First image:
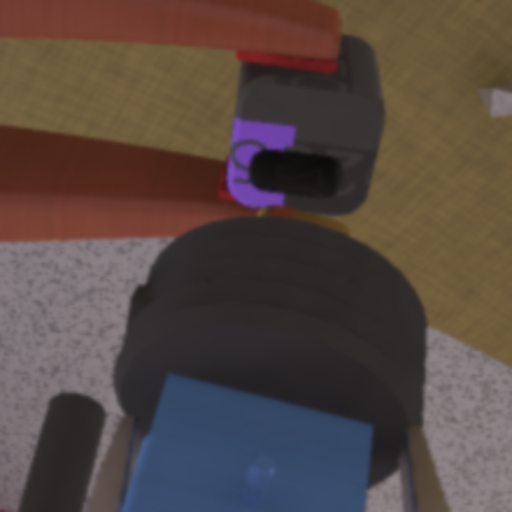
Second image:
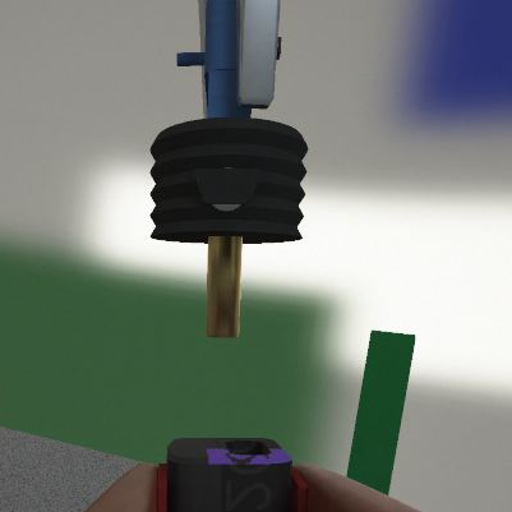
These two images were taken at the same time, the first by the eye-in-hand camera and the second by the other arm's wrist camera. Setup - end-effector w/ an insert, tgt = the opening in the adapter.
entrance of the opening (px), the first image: (295,173)
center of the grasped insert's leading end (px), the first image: (303,230)
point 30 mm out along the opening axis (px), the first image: (295,262)
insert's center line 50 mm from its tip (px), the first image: (260,442)
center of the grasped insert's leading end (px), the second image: (222,334)
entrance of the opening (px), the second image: (247,447)
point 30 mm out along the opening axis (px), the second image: (248,331)
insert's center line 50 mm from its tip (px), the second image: (228,124)
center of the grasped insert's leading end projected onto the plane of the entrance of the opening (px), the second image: (221,447)
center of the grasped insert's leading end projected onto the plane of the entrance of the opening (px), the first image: (302,146)
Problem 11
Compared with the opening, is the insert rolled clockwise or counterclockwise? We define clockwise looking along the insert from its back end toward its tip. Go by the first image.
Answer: clockwise
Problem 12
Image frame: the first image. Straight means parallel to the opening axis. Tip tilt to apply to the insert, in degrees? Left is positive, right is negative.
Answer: +7°
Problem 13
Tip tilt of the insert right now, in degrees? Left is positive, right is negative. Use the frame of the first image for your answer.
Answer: -7°
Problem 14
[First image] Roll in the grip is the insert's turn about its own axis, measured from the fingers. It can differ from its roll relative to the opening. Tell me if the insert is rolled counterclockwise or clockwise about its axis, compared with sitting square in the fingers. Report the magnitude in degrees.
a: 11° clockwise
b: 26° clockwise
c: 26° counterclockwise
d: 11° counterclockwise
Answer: a
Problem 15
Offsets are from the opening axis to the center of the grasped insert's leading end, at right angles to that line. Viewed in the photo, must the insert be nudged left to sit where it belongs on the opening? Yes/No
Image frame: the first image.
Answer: Yes
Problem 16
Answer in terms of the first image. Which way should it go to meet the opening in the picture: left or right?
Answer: Left
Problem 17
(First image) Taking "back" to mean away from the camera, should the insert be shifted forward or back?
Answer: back
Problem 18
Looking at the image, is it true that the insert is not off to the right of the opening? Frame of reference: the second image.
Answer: Yes
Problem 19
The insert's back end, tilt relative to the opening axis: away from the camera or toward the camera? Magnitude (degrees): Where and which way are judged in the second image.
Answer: toward, 7°
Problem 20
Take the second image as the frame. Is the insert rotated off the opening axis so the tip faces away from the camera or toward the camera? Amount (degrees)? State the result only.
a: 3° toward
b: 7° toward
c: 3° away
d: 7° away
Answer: d
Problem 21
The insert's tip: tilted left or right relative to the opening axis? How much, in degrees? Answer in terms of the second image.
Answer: left, 2°
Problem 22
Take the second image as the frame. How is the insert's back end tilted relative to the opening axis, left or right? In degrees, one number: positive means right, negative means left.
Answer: 2
